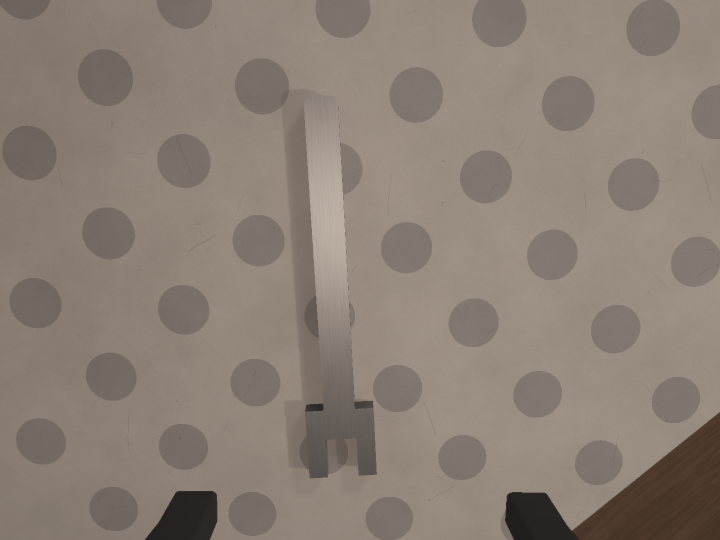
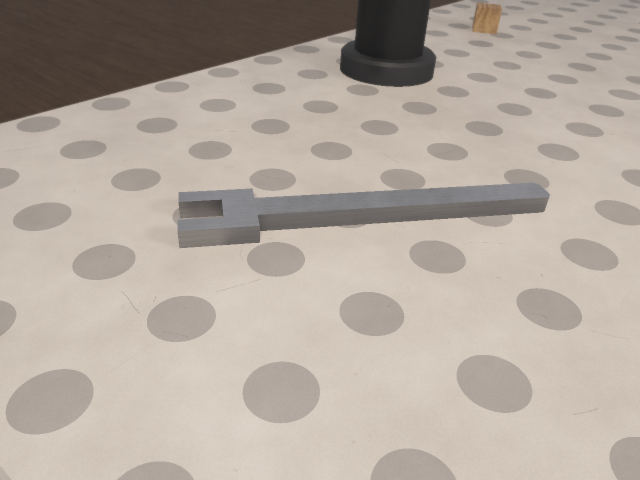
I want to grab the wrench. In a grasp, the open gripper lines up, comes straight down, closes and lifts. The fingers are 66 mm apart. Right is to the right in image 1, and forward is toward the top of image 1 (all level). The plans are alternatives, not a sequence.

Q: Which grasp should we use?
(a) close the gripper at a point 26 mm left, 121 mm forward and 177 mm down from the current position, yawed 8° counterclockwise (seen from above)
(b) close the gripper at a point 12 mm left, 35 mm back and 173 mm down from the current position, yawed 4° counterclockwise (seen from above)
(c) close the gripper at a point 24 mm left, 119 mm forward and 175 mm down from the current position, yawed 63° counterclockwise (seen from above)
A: (b)

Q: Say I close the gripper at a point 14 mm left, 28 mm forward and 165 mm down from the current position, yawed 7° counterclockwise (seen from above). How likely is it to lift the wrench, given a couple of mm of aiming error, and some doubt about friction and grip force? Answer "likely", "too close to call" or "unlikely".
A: unlikely

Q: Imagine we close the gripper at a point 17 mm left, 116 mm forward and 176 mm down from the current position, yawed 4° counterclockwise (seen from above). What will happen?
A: It swings in the fingers, since they grip too far from its center of mass.

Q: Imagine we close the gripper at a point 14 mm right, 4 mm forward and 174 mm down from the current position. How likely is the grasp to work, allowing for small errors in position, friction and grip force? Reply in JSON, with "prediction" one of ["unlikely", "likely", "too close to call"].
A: {"prediction": "too close to call"}

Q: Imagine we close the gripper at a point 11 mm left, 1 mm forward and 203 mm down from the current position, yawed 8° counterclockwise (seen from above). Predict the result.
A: A finger hits the table on the way in.
